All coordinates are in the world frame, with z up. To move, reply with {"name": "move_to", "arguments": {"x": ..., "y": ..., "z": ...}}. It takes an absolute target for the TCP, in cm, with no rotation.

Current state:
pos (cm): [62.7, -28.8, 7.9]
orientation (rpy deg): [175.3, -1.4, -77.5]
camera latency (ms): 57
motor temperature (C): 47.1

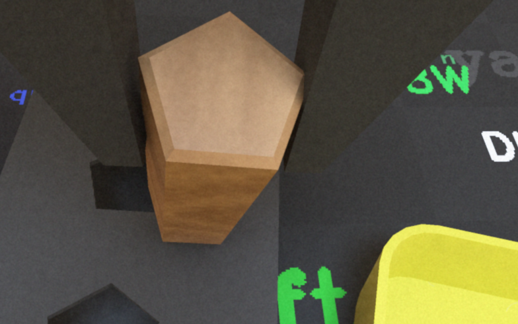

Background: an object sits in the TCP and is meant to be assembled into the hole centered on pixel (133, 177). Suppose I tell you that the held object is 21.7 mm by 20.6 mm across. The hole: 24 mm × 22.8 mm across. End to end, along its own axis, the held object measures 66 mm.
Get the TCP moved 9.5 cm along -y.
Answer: {"name": "move_to", "arguments": {"x": 62.7, "y": -38.3, "z": 7.9}}
